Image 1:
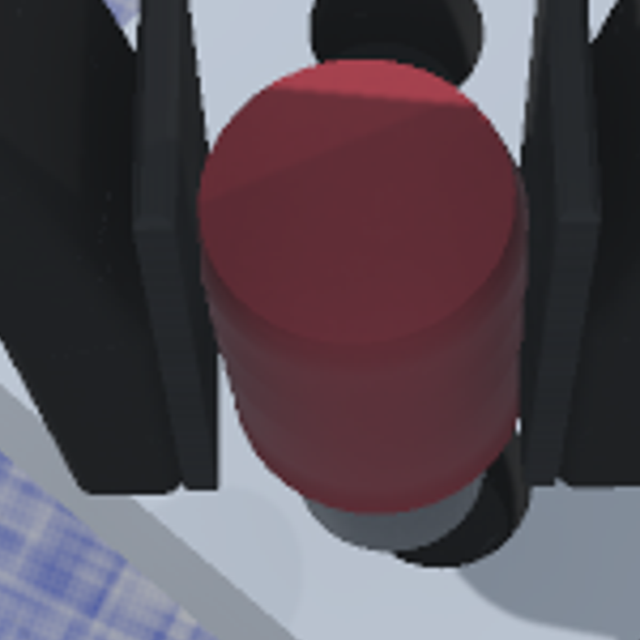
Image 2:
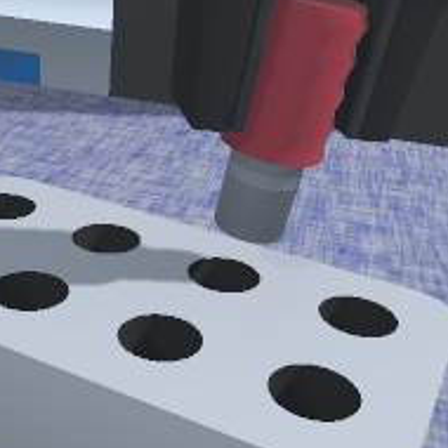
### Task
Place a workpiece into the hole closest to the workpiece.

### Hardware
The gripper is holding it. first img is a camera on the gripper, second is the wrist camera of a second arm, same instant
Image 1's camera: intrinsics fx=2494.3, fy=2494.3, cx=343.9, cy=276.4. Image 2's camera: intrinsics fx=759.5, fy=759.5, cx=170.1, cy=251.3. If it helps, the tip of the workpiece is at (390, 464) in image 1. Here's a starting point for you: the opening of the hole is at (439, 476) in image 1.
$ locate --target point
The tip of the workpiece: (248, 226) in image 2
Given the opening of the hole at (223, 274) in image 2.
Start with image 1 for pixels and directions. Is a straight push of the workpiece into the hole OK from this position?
Not yet. Tilt the workpiece's back end 7 degrees to the right and 3 degrees nearer to the camera, pivoting on its bottom. Shift the workpiece 3.9 mm to the right and 2.8 mm further from the camera. Then guide it straight in.
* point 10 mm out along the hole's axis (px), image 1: (449, 440)
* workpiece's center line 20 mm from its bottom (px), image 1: (377, 362)
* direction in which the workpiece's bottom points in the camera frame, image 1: [0.06, 0.41, 0.91]
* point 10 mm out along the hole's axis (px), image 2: (229, 229)
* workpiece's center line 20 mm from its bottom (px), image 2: (274, 133)
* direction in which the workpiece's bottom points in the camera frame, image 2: [-0.20, 0.85, 0.48]
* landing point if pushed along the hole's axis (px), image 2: (241, 269)
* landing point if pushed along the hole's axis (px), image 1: (382, 498)

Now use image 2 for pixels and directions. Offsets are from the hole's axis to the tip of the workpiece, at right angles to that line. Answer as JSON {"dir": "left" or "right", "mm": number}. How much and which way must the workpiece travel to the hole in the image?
{"dir": "left", "mm": 3.5}

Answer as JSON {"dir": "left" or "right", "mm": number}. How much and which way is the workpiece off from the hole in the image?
{"dir": "right", "mm": 3.5}

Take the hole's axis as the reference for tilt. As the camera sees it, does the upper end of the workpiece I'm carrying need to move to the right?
No

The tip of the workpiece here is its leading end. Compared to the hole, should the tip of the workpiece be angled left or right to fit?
Right.
